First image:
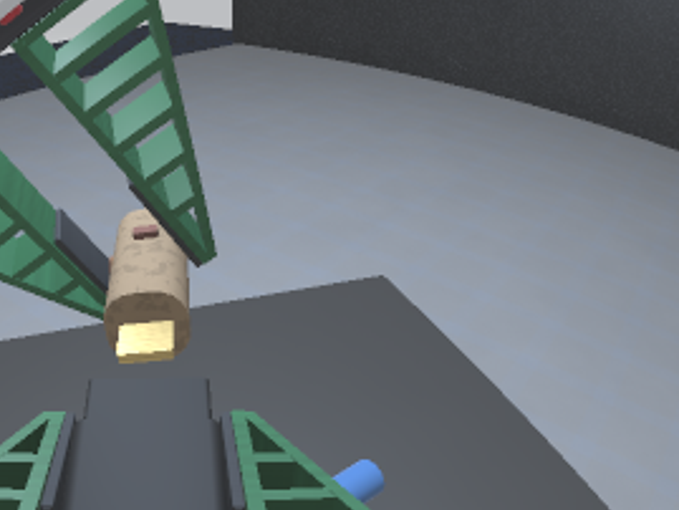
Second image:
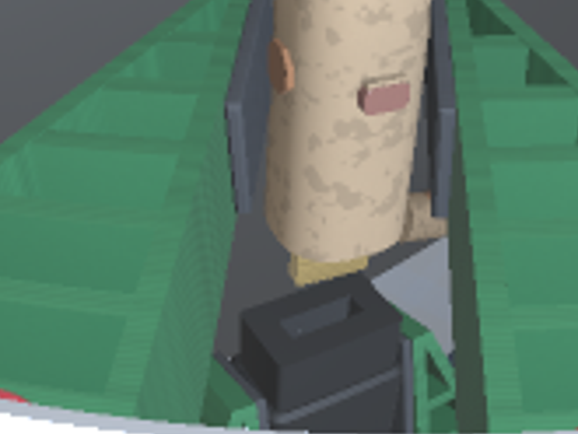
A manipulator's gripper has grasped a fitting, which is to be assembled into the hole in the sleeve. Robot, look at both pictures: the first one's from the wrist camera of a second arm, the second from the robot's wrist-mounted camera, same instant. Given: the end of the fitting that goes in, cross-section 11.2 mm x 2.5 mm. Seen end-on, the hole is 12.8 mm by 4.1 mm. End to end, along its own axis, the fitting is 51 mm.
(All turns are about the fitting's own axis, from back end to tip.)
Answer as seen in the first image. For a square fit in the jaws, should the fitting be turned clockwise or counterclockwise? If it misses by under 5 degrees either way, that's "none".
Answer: Counterclockwise
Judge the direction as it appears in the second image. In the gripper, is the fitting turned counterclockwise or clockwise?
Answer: Counterclockwise
